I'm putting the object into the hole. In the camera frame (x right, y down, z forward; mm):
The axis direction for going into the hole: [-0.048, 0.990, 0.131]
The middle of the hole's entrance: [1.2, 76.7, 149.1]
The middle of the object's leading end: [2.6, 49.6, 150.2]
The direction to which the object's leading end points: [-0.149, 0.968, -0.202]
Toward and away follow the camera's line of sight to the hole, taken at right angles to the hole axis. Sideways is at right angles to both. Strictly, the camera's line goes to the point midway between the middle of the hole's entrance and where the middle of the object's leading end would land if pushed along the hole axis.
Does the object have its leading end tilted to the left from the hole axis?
yes

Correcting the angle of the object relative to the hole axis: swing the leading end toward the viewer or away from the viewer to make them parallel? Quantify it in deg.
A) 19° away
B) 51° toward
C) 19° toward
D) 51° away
A

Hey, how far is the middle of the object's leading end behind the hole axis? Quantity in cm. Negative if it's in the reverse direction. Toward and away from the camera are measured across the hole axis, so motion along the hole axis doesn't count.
0.46
